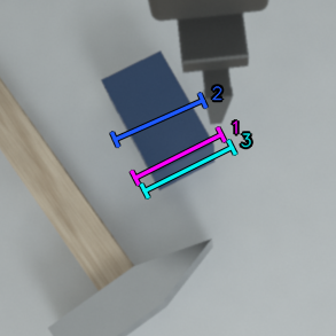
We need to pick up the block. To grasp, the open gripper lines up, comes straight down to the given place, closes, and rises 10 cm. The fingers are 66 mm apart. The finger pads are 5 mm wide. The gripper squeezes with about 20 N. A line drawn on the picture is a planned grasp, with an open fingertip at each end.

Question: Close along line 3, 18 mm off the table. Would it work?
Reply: No.
